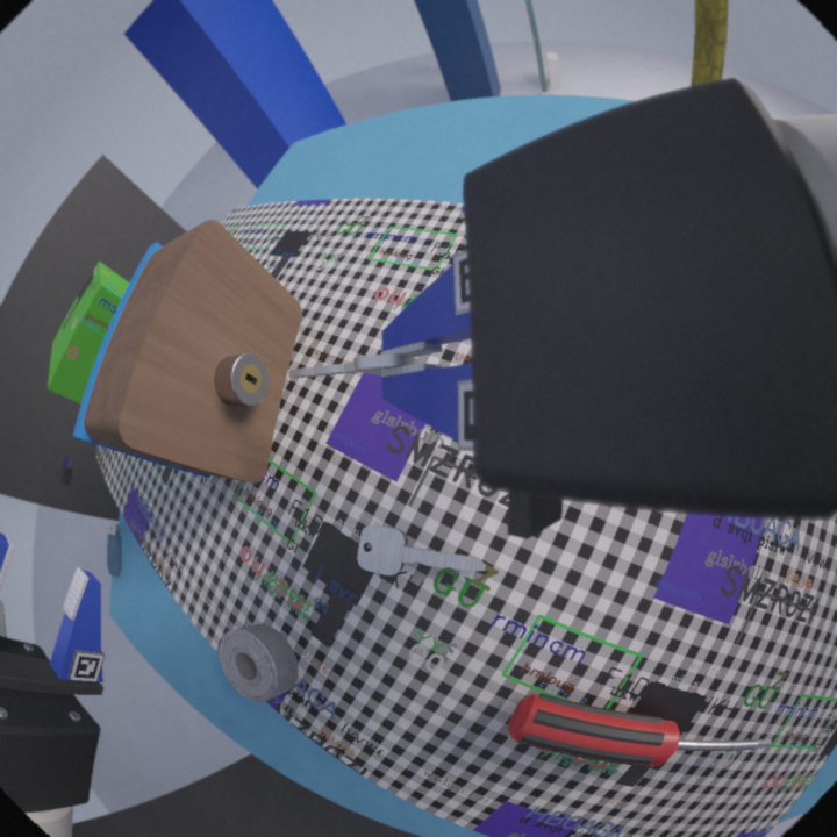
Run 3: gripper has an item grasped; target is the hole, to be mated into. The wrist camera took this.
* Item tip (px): (290, 374)
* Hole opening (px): (251, 379)
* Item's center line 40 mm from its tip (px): (386, 365)
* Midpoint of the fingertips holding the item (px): (389, 365)
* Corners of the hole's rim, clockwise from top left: (246, 372), (257, 378), (255, 385), (245, 379)
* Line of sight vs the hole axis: 44°
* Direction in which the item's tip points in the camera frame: [-0.95, 0.03, 0.32]
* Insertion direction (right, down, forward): [-0.95, 0.01, 0.33]
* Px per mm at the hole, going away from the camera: 1.6
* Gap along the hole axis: 23.1 mm
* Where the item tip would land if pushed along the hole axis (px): (249, 377)
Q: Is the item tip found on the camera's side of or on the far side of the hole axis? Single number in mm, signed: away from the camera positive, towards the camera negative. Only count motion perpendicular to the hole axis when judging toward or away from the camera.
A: -1.1
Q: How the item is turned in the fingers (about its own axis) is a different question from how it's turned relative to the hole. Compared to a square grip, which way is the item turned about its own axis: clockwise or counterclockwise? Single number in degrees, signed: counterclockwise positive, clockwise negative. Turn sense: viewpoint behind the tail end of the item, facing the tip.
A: 0
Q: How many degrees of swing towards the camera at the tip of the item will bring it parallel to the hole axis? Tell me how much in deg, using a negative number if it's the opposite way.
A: -1
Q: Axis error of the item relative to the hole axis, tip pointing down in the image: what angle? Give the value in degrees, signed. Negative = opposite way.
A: 1
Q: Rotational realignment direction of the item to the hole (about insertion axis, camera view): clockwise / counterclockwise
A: clockwise
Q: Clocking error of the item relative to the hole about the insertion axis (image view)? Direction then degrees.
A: CCW 19 deg
